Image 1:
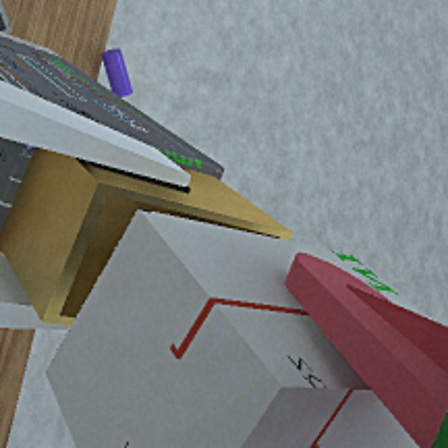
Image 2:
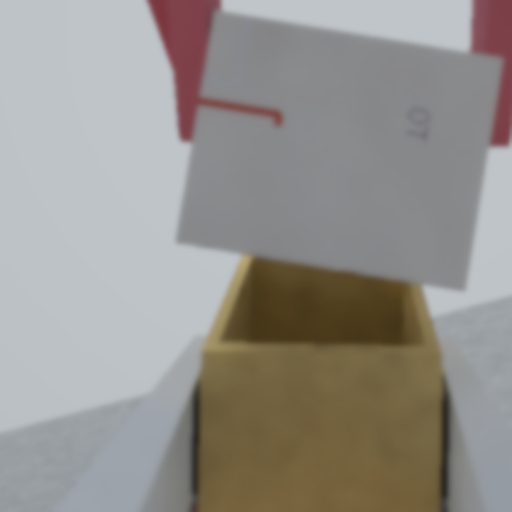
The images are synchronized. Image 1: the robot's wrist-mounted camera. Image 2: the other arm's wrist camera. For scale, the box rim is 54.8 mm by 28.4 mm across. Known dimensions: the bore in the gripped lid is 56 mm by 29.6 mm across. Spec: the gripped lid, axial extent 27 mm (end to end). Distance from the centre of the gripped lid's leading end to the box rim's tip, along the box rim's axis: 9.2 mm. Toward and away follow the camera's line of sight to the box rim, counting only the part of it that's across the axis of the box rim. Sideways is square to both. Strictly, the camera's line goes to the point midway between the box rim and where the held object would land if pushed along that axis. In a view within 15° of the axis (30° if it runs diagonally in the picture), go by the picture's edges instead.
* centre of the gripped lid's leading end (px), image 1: (213, 306)
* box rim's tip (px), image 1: (178, 273)
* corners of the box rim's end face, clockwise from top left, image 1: (98, 182), (293, 232), (244, 350), (41, 321)
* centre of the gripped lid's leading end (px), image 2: (323, 230)
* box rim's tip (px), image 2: (325, 294)
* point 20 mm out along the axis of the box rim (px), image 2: (327, 154)
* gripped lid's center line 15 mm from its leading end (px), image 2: (341, 125)
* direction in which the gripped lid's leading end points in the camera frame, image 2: [-0.16, 0.99, -0.04]
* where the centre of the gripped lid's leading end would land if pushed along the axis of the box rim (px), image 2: (322, 294)
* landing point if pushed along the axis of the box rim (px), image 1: (179, 271)
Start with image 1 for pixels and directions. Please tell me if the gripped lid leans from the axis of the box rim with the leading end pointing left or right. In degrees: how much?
7 degrees right
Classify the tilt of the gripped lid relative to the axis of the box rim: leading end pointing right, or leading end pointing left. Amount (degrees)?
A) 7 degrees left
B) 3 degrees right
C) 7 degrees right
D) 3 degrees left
C
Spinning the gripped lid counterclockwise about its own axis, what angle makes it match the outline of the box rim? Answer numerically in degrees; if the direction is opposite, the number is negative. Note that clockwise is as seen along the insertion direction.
0
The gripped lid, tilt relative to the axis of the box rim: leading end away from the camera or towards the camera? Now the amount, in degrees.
6 degrees towards
